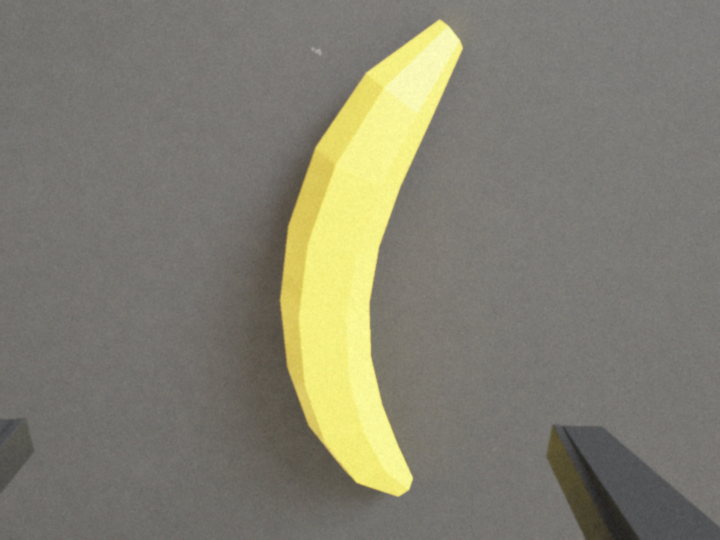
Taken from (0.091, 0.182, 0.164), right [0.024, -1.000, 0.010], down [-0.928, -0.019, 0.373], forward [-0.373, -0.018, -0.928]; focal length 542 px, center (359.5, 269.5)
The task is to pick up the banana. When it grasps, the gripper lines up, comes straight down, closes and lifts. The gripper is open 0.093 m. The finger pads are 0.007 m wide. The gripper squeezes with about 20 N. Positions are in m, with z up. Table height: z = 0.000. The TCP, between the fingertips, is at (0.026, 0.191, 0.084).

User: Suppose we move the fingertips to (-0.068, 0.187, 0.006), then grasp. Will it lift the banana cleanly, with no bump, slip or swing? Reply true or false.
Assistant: false

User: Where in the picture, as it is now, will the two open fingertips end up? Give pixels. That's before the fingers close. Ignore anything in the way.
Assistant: (207, 501) and (452, 504)

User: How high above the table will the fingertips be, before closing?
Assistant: 0.006 m
